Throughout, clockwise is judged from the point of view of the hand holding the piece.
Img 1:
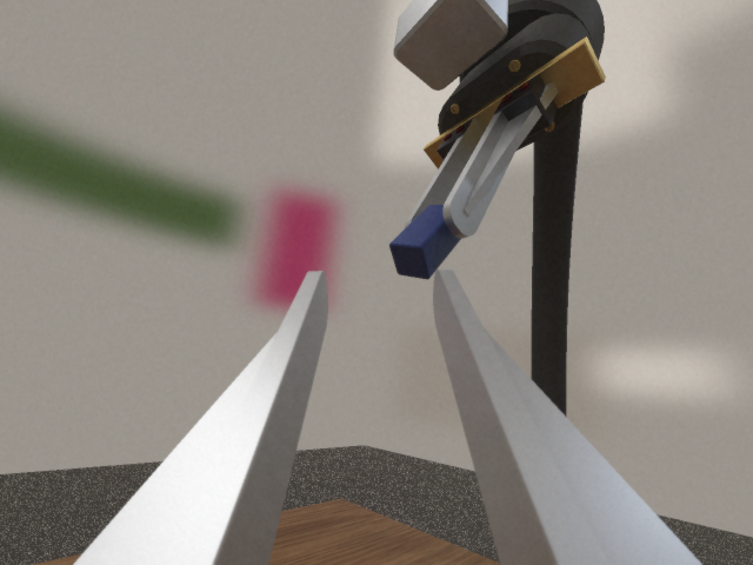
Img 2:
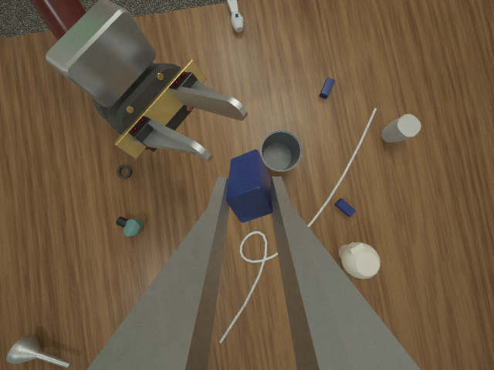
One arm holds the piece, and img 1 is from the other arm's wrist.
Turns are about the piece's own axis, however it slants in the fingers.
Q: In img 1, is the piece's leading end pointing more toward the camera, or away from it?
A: Toward
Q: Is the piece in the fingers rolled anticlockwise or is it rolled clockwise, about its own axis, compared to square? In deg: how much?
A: Anticlockwise, 24°
